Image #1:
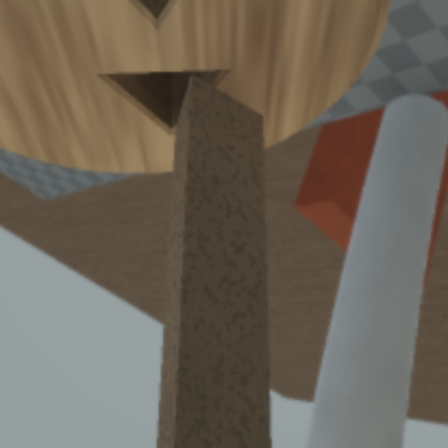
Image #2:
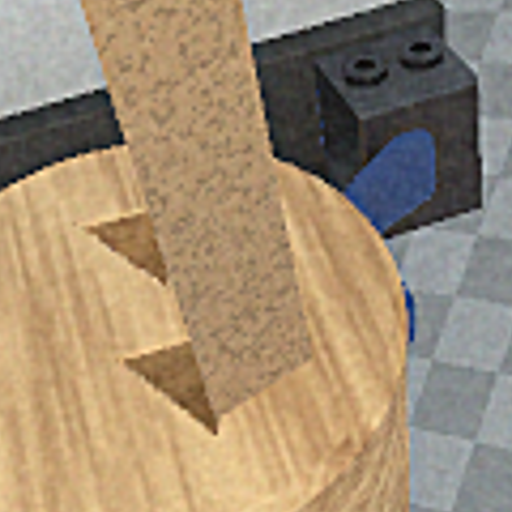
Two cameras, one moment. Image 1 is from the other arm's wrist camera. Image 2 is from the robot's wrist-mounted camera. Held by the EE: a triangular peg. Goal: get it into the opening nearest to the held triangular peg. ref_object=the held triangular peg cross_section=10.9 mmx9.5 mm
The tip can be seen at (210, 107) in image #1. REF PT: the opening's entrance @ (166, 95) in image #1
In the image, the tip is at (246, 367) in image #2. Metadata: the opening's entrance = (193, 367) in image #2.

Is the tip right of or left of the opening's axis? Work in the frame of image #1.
Right
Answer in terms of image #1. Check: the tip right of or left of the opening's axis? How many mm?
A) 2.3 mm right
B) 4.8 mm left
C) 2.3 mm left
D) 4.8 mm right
D
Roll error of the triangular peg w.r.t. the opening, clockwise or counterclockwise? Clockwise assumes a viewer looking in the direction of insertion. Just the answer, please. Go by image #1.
Clockwise
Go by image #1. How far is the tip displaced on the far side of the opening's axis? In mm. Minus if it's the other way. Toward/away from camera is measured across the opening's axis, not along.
1.9
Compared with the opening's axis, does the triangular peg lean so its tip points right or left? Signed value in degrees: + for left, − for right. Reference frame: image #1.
-3
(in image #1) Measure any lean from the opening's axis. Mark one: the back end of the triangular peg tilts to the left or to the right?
left
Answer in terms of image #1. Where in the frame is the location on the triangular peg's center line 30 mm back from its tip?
(203, 376)
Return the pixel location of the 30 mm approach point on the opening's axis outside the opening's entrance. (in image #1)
(165, 369)
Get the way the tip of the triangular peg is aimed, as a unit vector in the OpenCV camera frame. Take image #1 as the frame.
[0.00, -0.87, 0.49]
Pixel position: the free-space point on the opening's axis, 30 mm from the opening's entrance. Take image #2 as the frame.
(138, 138)
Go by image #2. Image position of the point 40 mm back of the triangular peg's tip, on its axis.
(157, 39)
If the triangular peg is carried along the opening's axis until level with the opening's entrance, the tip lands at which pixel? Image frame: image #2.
(246, 369)
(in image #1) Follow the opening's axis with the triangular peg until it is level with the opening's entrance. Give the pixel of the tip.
(209, 105)
